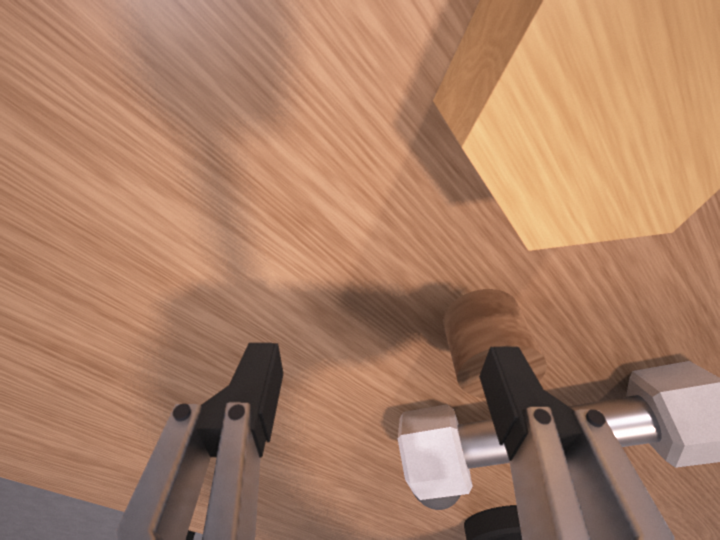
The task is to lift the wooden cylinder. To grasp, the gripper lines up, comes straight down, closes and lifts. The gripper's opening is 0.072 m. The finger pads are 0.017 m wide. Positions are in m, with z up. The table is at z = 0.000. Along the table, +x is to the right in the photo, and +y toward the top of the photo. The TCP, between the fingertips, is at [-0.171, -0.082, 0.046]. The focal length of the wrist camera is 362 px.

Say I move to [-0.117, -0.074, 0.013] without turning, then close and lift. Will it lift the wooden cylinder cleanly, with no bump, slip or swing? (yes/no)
no

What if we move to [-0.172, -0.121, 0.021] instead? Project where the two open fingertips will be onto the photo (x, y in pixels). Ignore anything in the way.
[300, 368] and [451, 370]

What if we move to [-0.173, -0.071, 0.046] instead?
[270, 337] and [484, 341]

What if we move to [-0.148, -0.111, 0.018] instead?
[349, 350] and [503, 353]

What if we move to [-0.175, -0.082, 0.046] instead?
[270, 358] and [473, 361]

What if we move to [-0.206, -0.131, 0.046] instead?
[216, 429] and [381, 431]

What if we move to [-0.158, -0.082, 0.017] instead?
[324, 301] and [496, 304]
